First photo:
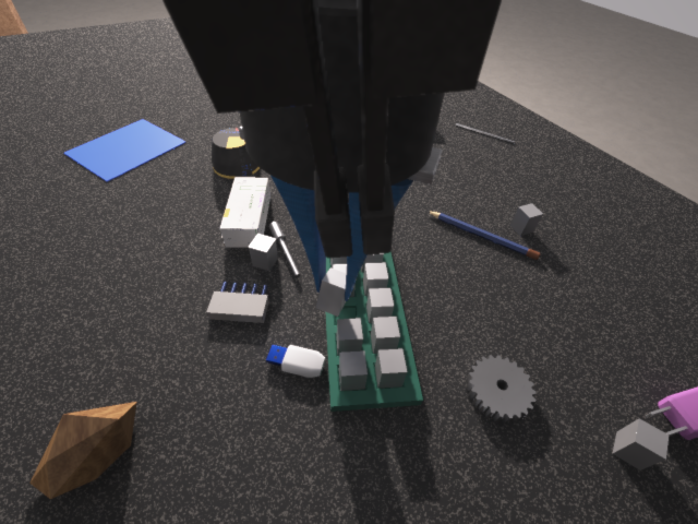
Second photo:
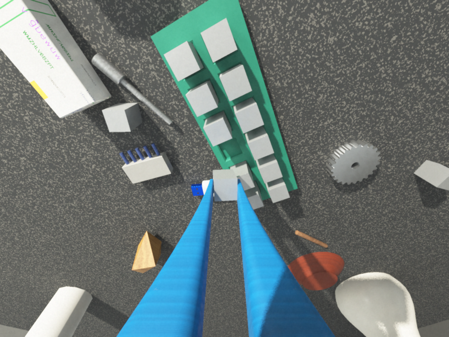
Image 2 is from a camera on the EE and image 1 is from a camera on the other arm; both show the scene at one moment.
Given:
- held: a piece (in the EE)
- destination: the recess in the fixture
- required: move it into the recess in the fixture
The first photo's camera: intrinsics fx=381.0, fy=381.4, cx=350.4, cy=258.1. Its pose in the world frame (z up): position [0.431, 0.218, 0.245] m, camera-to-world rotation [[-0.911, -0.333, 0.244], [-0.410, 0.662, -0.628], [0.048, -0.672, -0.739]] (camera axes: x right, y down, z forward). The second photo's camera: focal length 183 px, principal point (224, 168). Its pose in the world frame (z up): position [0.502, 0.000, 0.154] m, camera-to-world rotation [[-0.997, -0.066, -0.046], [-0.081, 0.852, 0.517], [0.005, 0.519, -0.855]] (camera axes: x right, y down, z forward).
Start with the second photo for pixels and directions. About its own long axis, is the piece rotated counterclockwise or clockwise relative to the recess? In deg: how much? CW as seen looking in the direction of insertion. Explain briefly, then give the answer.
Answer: Across its leading end, its midline runs from (213, 179) to (232, 178)
Matched to the recess, that would run from (214, 183) to (231, 174)
So it's rolled about 24° clockwise
Final answer: 24° clockwise
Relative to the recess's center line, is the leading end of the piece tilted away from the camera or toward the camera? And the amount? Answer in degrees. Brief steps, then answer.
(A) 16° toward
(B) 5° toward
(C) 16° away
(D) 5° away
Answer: Leading end at (223, 179)
20 mm back along its center line: (225, 188)
If it were straight, that would be at (223, 195)
The difference has a component of 6.2 px toward the camera
At about 1.12 px/mm, that's 6.2 / 1.12 = 5.5 mm
Its back end leans asin(5.5 / 20) = 16° that way, so its leading end points away from the camera
Final answer: C
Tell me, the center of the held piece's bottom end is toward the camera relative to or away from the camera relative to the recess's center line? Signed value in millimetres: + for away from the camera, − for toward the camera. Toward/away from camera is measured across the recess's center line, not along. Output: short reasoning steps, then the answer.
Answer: The second photo: leading end at (223, 179), recess at (230, 149)
The first photo: leading end at (330, 305), recess at (345, 314)
Let g be the gap along the axis, d the offset away from the second photo's camera, and s the offset to the right in the second photo
s ≈ -7.3 mm
In the second photo it looks 22.9 mm out along the axis: 0.43 g + 0.9 d + 0.05 s = 22.9
In the first photo it looks 5.3 mm out along the axis: 0.56 g - 0.8 d - 0.21 s = 5.3
Solving: g = 25.9 mm, d = 13.5 mm
Final answer: 13.5
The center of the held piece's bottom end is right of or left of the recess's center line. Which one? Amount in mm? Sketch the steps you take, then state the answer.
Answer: Leading end at (223, 179), recess at (230, 149)
Gap along the axis ≈ 25.9 mm
Pushed straight in, it lands at (223, 163)
Its miss has a component of 8.1 px left
Scale that way ≈ 1.11 px/mm
Offset = 8.1 / 1.11 = 7.3 mm
Final answer: 7.3 mm left
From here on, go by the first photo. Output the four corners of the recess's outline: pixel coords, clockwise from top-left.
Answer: (334, 305), (355, 304), (357, 323), (335, 324)
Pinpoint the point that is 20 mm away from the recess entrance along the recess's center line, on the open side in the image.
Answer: (346, 298)
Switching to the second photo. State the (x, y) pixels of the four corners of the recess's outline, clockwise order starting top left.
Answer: (218, 145), (235, 137), (242, 153), (226, 160)
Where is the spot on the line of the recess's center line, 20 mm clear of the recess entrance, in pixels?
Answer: (231, 160)
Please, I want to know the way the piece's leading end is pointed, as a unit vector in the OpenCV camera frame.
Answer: [-0.09, -0.26, 0.96]
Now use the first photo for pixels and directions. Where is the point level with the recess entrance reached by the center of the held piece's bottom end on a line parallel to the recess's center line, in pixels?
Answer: (330, 326)
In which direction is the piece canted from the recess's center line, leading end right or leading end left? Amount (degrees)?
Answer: 10° left
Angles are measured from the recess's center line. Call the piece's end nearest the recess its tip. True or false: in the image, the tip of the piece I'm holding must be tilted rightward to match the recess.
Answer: True
